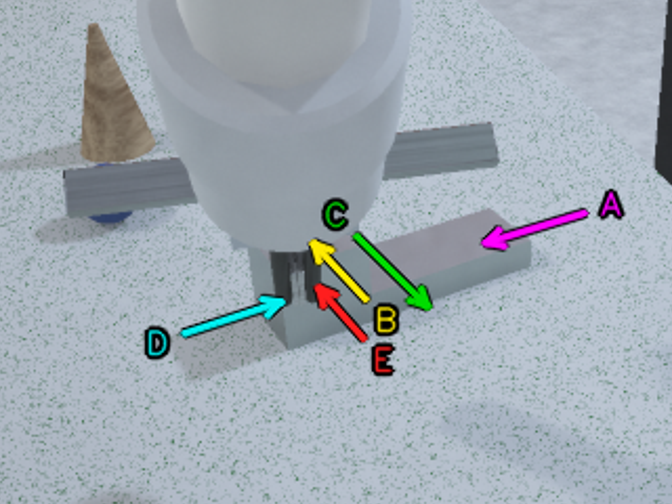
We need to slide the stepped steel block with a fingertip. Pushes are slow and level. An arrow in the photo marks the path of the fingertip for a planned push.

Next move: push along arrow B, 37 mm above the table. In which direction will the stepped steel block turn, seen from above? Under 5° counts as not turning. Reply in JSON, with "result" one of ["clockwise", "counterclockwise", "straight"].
{"result": "clockwise"}
